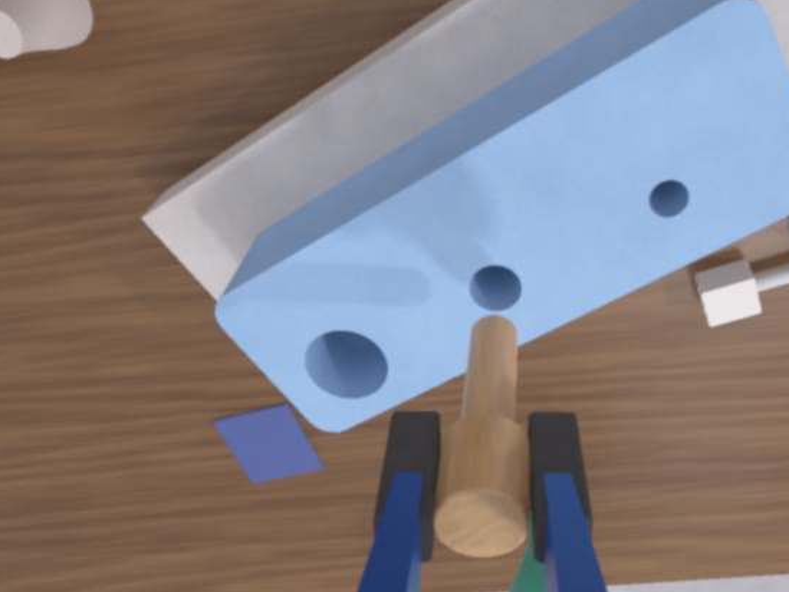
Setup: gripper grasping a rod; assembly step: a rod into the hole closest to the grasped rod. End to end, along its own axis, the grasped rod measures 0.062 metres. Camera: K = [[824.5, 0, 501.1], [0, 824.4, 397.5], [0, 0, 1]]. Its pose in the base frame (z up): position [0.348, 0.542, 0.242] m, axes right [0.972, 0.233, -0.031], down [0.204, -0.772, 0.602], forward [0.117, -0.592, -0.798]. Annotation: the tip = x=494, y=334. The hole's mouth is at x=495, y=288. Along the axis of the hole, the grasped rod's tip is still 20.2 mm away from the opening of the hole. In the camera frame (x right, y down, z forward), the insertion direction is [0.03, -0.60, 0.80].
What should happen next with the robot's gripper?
Shift the rod 1.0 mm nearer to the camera. Then slide it straight in.
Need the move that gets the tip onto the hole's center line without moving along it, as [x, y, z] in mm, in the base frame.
[-0.6, 0.9, 0.0]
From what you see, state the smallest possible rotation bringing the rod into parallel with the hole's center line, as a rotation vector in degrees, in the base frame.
[0, 0, 0]
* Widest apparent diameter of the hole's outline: 53 px
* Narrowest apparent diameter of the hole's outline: 46 px
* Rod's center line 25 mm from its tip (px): x=489, y=398
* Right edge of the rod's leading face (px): x=517, y=336
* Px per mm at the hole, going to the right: 3.9
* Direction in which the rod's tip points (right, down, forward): [0.03, -0.60, 0.80]
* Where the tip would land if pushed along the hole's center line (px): x=497, y=292
